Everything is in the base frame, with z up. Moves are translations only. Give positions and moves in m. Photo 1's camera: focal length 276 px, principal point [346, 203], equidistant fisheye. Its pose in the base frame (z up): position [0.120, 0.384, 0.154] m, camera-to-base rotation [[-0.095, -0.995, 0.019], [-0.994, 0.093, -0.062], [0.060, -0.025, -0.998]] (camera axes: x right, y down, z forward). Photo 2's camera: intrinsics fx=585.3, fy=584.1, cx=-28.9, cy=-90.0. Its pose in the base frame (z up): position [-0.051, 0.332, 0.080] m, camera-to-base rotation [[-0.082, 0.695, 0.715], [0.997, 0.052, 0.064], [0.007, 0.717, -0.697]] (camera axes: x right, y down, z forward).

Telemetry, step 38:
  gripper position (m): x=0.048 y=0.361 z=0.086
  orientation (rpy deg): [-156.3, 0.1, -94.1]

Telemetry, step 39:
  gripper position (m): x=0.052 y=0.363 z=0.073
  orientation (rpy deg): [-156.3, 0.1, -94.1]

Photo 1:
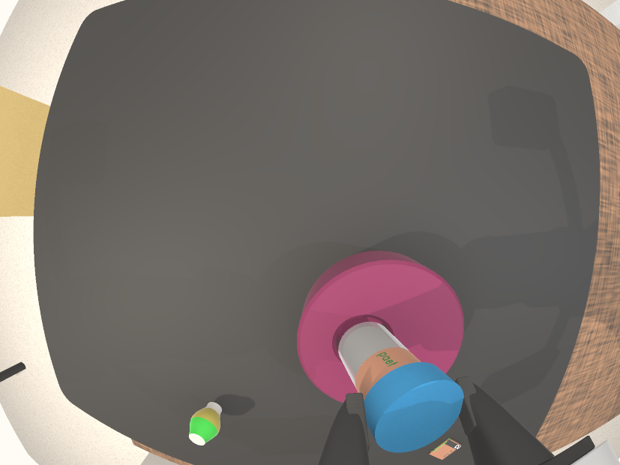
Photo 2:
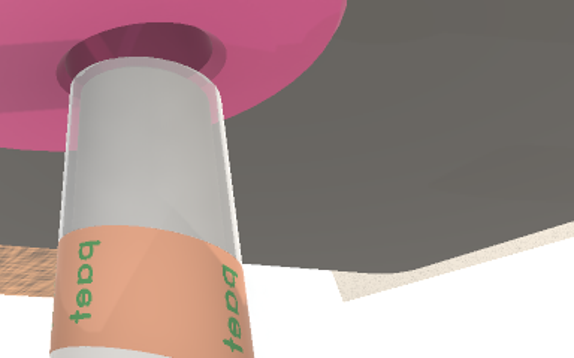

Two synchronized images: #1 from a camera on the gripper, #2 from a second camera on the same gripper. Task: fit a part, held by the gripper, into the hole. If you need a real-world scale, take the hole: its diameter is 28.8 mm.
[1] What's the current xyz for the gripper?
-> x=0.052 y=0.363 z=0.073
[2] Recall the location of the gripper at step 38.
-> x=0.048 y=0.361 z=0.086
